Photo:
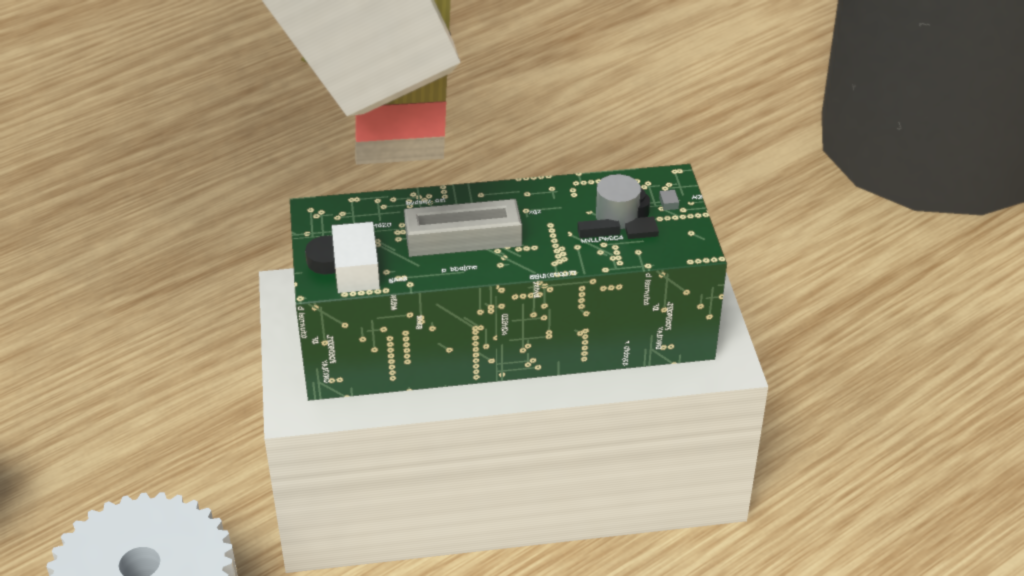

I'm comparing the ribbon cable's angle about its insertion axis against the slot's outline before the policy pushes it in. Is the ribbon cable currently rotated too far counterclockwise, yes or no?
Yes.
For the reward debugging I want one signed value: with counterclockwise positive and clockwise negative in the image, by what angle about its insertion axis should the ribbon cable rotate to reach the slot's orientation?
-4°
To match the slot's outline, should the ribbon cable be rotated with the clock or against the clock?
with
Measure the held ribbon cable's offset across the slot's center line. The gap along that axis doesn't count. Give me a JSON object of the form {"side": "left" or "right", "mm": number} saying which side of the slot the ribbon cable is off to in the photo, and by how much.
{"side": "left", "mm": 10}
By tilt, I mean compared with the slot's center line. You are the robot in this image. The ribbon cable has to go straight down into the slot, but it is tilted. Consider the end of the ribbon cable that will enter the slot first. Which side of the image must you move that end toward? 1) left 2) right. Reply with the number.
2
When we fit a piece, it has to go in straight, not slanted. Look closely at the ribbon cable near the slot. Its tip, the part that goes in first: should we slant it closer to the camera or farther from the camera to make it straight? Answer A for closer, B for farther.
B
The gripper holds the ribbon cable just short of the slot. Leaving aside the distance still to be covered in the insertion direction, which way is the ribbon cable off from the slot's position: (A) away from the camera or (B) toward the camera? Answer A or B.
B
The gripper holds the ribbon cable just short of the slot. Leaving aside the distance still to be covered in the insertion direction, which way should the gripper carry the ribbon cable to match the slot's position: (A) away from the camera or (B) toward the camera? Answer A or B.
A
